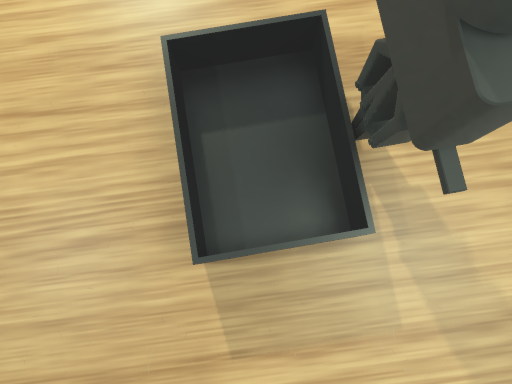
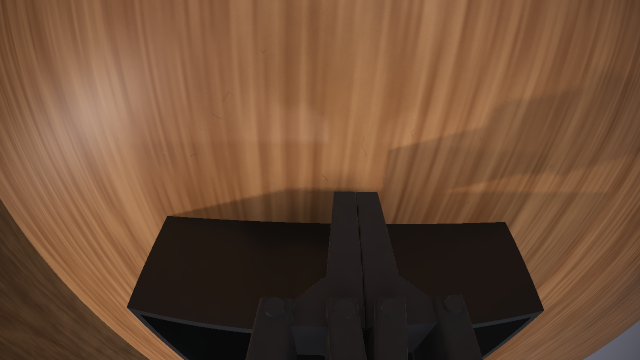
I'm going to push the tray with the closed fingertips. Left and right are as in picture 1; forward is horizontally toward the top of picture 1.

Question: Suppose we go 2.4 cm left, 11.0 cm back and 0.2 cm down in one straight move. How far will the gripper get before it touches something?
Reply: About 2.1 cm
